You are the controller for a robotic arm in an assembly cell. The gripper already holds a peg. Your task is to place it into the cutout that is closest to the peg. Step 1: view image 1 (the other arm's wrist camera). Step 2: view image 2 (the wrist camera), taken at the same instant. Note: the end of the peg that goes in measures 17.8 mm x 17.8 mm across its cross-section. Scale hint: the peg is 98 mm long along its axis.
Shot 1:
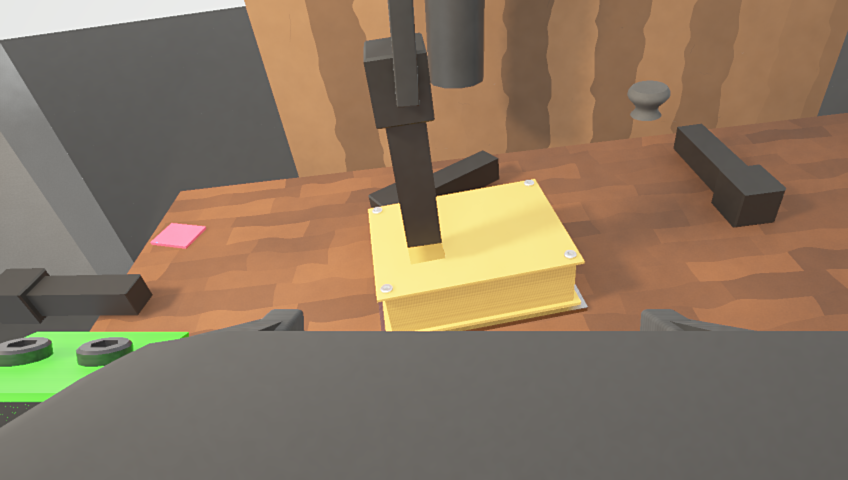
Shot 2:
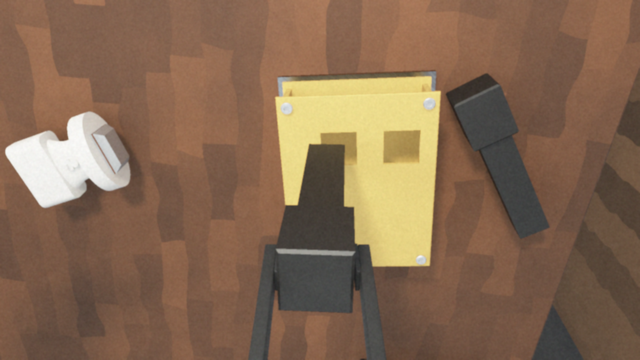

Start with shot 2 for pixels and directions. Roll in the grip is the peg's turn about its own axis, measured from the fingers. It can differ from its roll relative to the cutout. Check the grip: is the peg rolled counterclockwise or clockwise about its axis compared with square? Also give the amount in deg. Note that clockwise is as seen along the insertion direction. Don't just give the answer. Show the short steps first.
Across its tip, its midline runs from (310, 159) to (343, 160)
Square in the fingers, that would run from (310, 159) to (343, 160)
So it's rolled about 0°
Final answer: 0 degrees
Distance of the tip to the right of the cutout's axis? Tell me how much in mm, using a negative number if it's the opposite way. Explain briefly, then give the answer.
Tip at (326, 160), cutout at (339, 149)
Gap along the axis ≈ 14.6 mm
Pushed straight in, it lands at (327, 148)
Its miss has a component of 11.3 px left
Scale that way ≈ 1.88 px/mm
Offset = 11.3 / 1.88 = 6.0 mm
Final answer: -6.0
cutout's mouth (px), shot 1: (426, 250)
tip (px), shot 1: (423, 235)
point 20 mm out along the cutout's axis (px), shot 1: (421, 220)
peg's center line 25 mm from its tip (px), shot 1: (417, 195)
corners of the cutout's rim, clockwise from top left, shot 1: (406, 243), (440, 237), (446, 258), (410, 264)
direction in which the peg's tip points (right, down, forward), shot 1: [0.12, 0.78, 0.61]
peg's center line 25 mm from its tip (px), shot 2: (324, 182)
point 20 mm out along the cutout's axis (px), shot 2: (338, 164)
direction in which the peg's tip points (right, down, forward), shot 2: [0.06, -0.45, 0.89]
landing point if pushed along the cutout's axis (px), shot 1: (426, 257)
